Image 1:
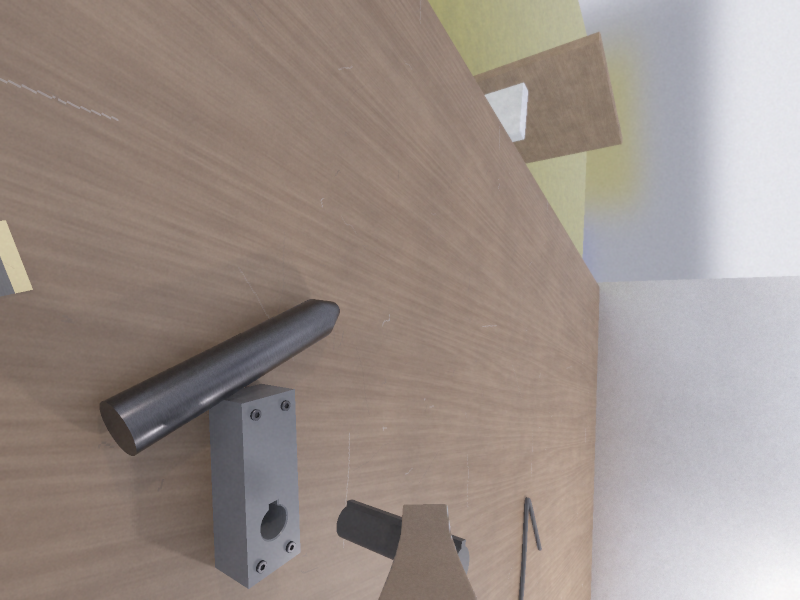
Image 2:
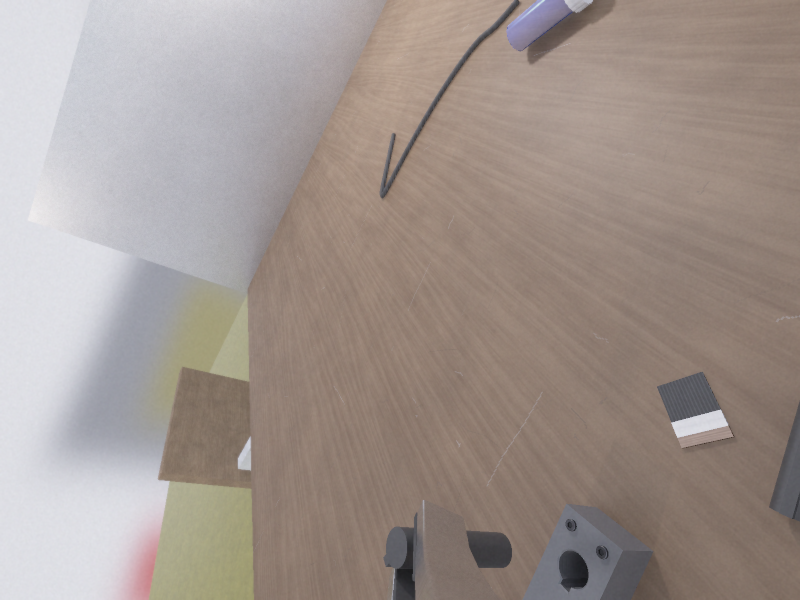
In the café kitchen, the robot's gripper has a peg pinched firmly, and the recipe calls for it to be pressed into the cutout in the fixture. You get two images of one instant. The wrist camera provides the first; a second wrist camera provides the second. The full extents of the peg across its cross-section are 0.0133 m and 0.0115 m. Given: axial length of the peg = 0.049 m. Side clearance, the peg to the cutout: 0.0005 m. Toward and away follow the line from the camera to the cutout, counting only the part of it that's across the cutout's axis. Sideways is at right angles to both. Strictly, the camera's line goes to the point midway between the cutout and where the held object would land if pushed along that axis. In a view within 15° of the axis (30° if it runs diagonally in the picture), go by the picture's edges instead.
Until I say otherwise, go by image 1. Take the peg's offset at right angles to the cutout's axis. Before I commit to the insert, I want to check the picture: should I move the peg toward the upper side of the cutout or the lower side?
Move it toward the lower side in the picture.

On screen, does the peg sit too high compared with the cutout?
Yes

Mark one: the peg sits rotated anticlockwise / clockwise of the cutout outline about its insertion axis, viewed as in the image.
clockwise

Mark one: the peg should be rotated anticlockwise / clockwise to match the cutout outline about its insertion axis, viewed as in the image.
anticlockwise

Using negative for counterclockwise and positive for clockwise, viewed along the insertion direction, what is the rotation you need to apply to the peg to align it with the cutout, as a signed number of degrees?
-16°

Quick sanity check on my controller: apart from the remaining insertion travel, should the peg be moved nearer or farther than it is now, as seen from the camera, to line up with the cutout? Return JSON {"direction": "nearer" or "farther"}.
{"direction": "nearer"}

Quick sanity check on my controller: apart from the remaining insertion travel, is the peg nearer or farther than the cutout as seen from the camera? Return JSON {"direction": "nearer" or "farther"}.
{"direction": "farther"}

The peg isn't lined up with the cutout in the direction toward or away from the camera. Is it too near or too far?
Too far
